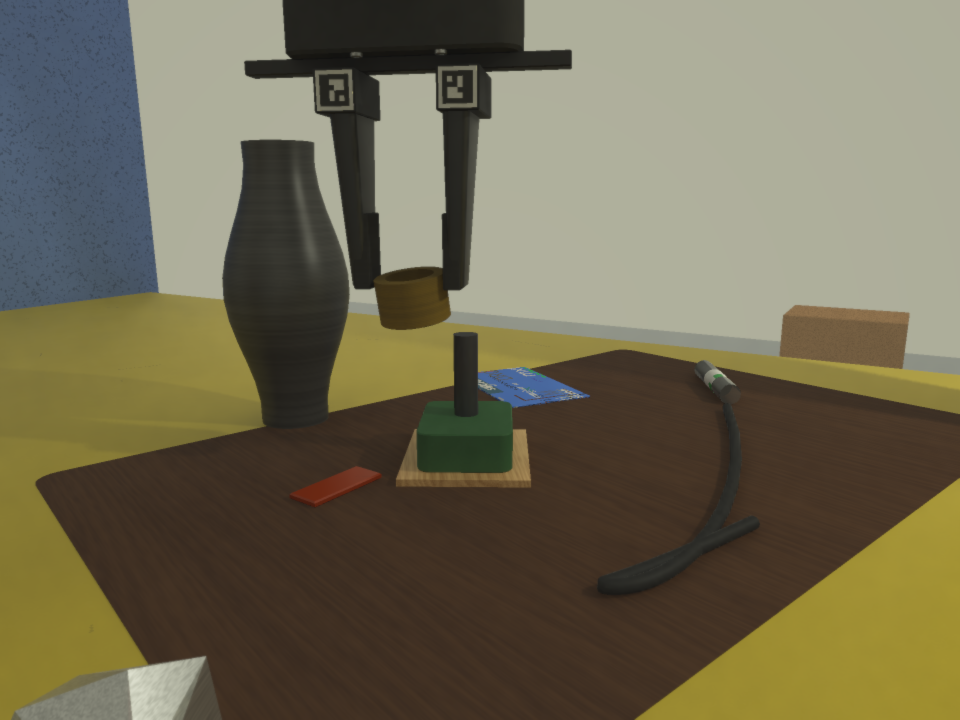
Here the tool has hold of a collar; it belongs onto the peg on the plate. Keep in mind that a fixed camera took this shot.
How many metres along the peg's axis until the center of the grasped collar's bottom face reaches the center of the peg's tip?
0.0093 m
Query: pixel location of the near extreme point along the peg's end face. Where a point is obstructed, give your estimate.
(465, 336)
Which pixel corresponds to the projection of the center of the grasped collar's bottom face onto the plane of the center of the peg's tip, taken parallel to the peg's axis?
(416, 339)
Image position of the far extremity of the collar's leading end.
(416, 309)
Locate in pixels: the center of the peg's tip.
(465, 334)
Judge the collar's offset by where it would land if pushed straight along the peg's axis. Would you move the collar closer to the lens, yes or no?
No
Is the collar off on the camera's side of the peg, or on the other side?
the camera's side
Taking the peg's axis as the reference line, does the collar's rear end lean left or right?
left
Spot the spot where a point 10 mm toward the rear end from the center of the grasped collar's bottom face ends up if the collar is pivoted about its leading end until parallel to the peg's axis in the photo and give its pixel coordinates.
(415, 296)
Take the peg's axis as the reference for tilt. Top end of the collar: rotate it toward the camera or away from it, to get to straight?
Away
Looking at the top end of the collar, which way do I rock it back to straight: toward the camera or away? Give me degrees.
Away from the camera, 6°
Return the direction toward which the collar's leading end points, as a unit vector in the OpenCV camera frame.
[0.12, 0.94, 0.33]
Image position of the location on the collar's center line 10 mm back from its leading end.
(412, 297)
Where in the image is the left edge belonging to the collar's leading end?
(381, 323)
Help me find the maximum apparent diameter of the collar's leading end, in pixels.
71 px
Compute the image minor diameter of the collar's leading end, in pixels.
19 px
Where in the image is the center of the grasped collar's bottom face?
(416, 318)
